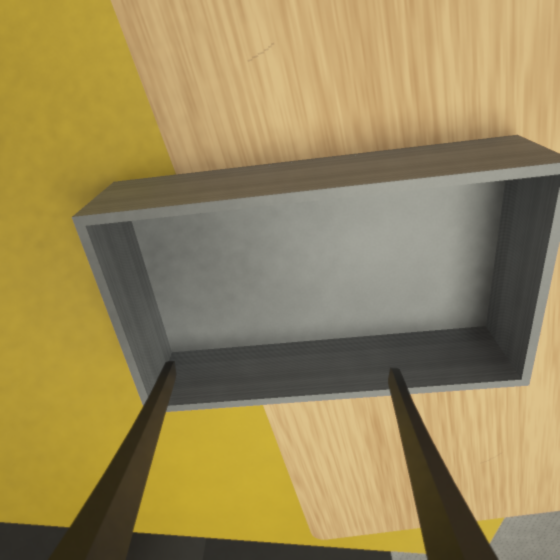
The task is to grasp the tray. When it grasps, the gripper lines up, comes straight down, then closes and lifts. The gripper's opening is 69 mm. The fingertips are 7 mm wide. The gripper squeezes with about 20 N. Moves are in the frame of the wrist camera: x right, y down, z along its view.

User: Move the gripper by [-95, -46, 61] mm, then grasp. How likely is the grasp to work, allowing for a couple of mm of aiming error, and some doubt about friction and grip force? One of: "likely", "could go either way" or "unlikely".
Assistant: likely
